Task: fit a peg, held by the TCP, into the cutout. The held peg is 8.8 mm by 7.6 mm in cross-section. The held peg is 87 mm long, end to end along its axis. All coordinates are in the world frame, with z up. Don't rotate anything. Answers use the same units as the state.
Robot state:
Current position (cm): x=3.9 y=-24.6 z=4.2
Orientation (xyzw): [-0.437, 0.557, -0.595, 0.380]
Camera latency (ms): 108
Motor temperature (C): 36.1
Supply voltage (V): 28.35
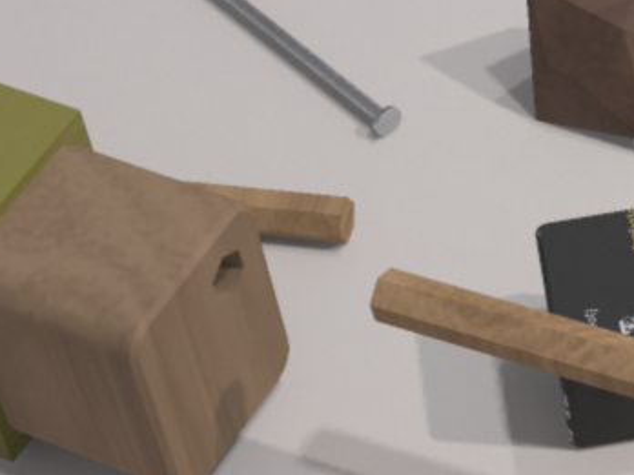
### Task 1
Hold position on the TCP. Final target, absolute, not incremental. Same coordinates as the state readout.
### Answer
x=3.9 y=-24.6 z=4.2
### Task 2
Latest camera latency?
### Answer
108 ms
